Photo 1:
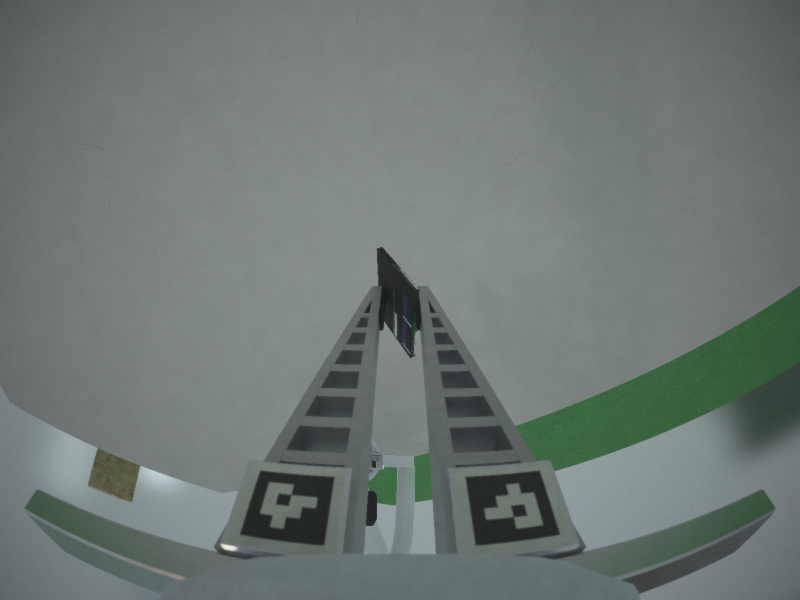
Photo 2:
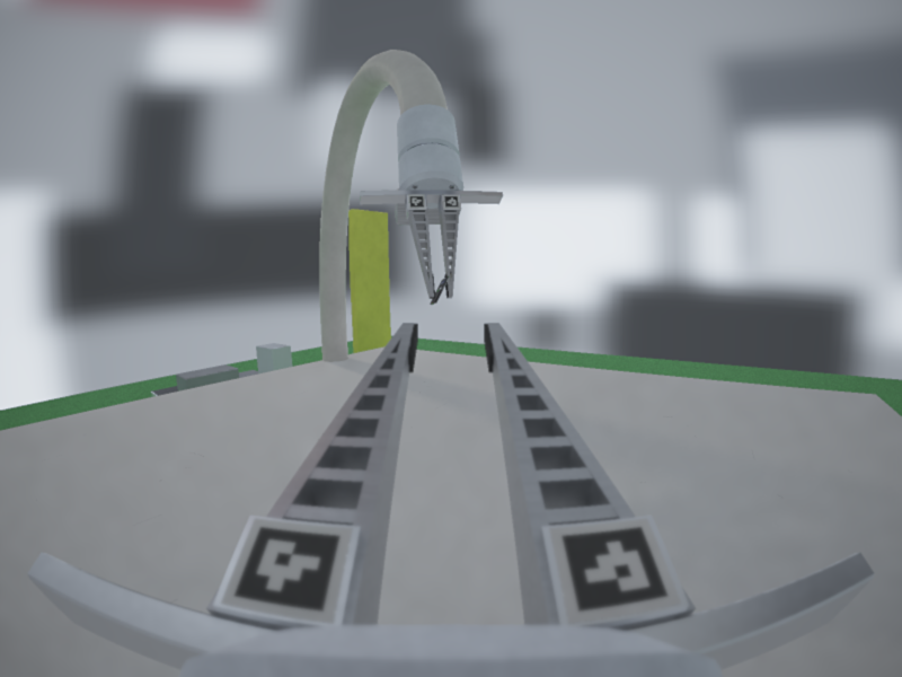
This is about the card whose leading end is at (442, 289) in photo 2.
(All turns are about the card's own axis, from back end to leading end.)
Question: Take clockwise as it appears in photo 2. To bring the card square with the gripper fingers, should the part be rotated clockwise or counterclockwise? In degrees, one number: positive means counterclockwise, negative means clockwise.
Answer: 29
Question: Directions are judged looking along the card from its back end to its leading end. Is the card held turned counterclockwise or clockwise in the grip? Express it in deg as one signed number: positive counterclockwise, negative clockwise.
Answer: 29
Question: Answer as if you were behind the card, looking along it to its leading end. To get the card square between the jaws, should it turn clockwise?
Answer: yes
